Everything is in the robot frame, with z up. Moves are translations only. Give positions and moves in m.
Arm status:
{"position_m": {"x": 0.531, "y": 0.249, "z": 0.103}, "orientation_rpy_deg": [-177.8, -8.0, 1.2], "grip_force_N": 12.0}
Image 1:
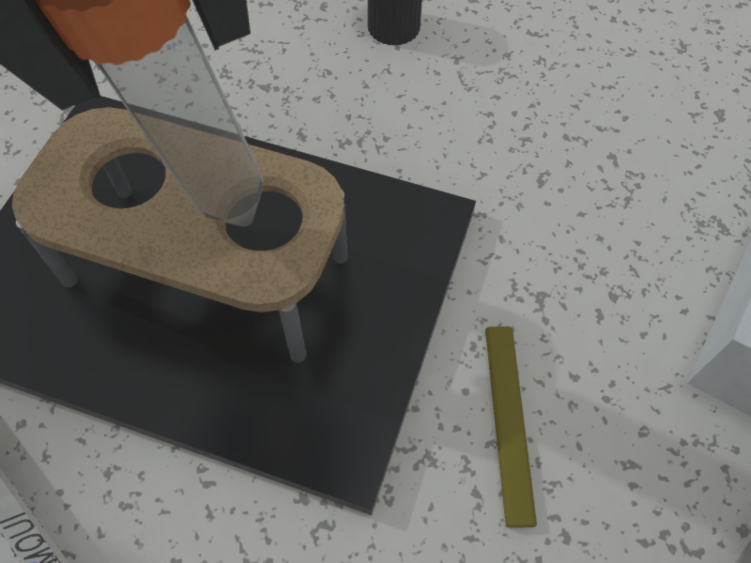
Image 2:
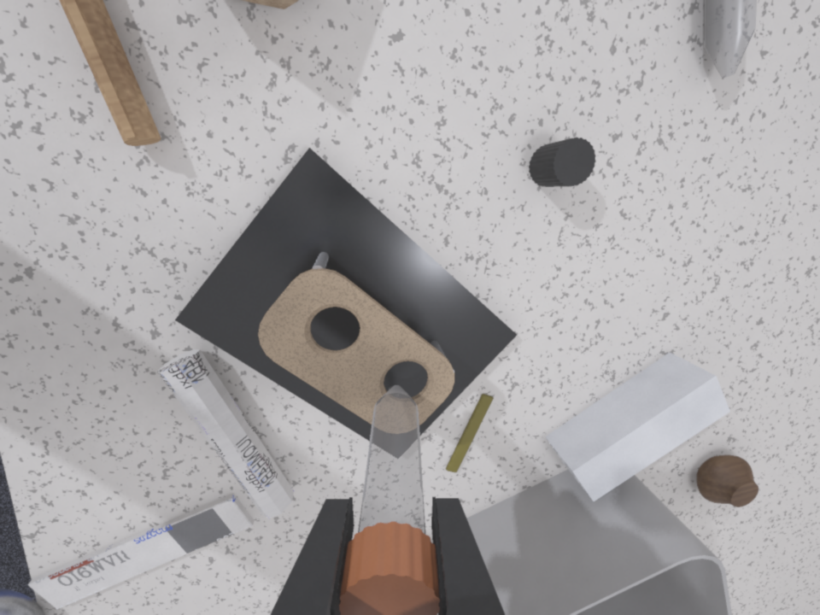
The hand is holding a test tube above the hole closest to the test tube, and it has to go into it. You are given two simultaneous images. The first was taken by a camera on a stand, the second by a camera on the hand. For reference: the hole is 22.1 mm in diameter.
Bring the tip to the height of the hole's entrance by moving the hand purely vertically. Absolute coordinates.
{"x": 0.531, "y": 0.249, "z": 0.101}

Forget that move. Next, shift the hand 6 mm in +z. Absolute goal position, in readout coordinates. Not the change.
{"x": 0.531, "y": 0.249, "z": 0.109}

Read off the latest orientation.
[-177.8, -8.0, 1.2]
